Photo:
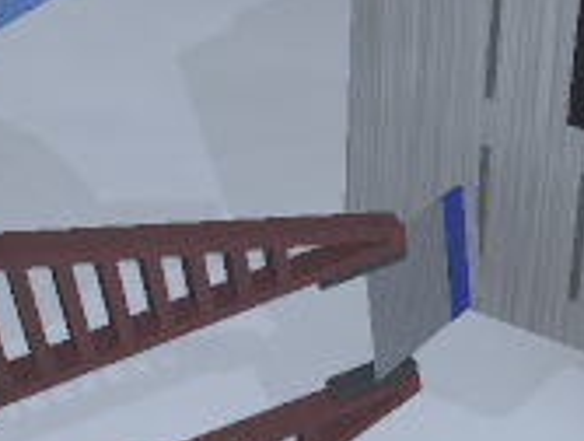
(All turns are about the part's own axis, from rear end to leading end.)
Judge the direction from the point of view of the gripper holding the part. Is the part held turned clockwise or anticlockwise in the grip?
anticlockwise
